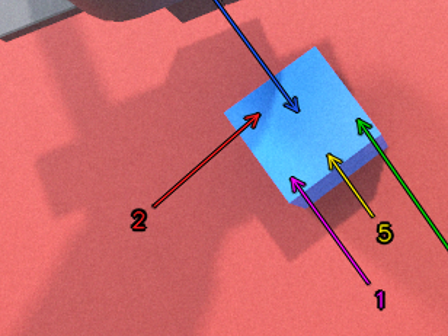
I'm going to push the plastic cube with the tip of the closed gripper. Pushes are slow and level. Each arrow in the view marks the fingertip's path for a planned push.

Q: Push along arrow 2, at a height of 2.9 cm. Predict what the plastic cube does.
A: It slides, and turns clockwise by about 30° (seen from above).
